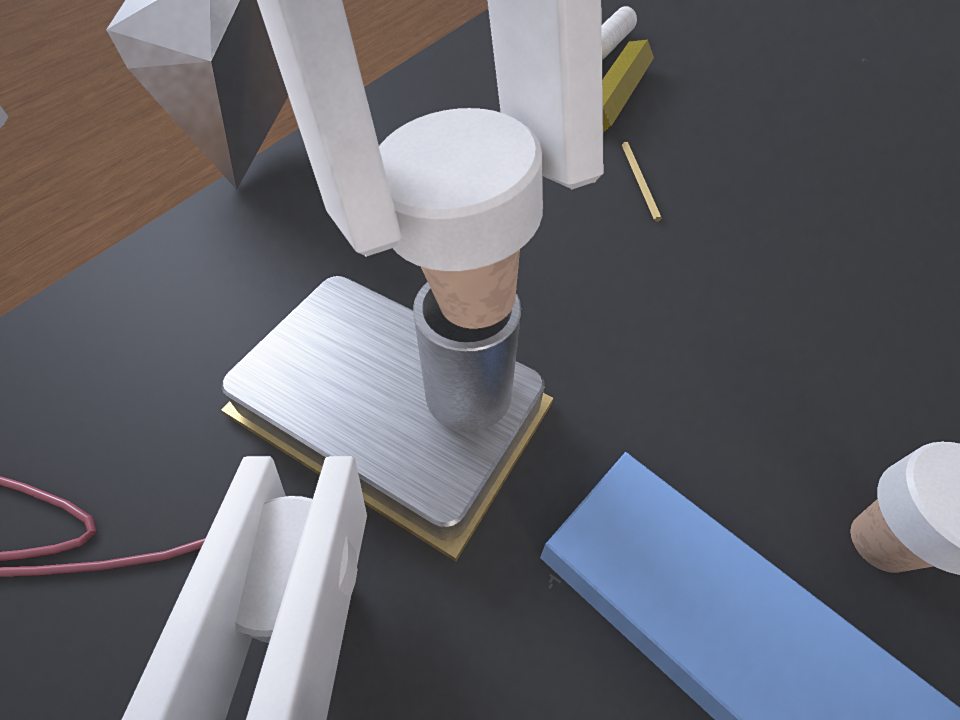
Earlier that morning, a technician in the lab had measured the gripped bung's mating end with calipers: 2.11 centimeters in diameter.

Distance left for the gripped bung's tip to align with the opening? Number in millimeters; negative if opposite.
2.3
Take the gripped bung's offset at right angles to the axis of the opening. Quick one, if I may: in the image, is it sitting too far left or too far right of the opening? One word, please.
right
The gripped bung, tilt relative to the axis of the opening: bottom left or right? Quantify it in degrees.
7° right
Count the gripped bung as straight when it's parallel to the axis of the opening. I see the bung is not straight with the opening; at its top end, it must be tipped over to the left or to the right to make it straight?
It must be tipped to the right.
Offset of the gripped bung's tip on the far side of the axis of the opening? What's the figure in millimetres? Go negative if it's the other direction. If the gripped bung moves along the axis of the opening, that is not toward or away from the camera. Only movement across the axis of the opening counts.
-5.4
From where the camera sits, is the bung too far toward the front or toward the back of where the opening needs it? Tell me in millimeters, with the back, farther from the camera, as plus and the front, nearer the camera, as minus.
-5.4 mm
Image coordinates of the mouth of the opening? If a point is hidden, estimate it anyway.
(467, 306)
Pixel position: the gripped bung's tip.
(477, 298)
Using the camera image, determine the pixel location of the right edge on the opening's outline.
(512, 306)
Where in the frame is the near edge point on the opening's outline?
(467, 342)
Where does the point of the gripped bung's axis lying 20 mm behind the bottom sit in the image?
(465, 228)
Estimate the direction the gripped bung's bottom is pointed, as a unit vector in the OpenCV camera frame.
[0.11, 0.57, 0.81]
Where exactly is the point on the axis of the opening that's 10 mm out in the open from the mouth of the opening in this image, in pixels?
(466, 277)
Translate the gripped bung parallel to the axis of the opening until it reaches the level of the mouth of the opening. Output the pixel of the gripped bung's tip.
(477, 323)
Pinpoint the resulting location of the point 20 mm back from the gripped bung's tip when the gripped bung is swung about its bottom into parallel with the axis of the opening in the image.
(477, 228)
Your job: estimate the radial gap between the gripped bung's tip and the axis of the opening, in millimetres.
5.9
